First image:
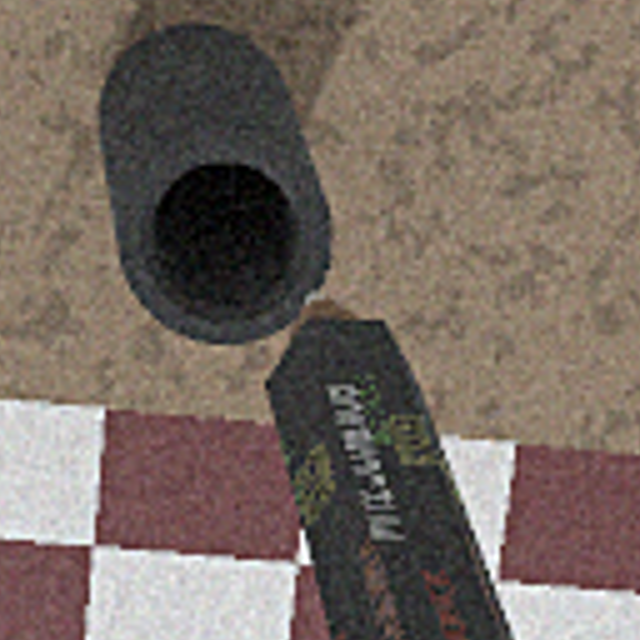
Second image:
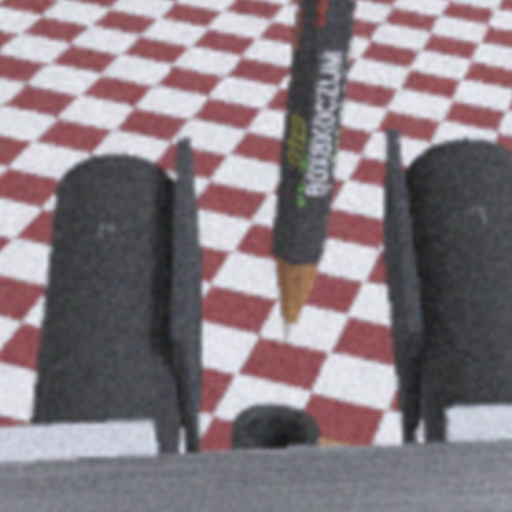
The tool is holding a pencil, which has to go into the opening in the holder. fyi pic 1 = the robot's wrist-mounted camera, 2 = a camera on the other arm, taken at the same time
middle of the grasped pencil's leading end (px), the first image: (315, 299)
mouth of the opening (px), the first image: (225, 238)
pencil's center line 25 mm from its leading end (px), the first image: (353, 418)
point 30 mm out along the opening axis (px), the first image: (259, 370)
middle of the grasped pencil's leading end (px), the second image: (287, 341)
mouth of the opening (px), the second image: (276, 428)
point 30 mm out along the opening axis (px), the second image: (292, 287)
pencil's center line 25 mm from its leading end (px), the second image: (301, 219)
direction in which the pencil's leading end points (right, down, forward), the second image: [-0.10, 0.85, 0.51]
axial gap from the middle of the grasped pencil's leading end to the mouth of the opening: 15.6 mm
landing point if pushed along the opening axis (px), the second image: (279, 412)
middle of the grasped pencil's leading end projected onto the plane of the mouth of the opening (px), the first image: (294, 234)

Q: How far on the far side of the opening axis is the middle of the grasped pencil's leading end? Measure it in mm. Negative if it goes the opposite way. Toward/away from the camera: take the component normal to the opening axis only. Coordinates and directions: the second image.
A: 5.2
